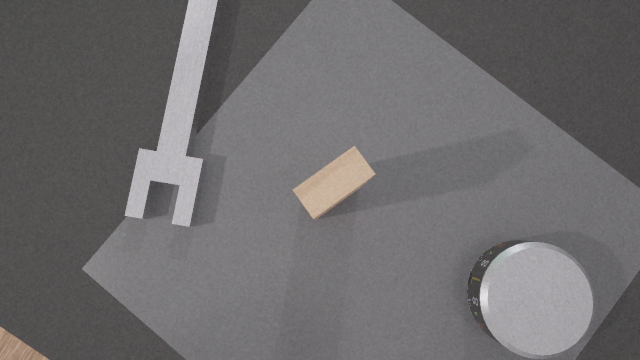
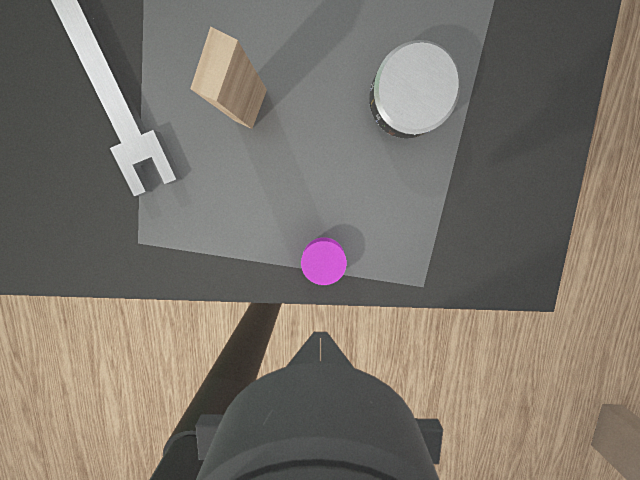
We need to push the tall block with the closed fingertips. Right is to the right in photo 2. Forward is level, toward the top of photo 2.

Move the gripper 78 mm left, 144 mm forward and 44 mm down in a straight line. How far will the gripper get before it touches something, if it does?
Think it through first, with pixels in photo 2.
Path of the gripper's tip: [320, 337] to [211, 120]
Height above the table: 161 mm to 117 mm
Nothing is in the way.
Answer: All the way
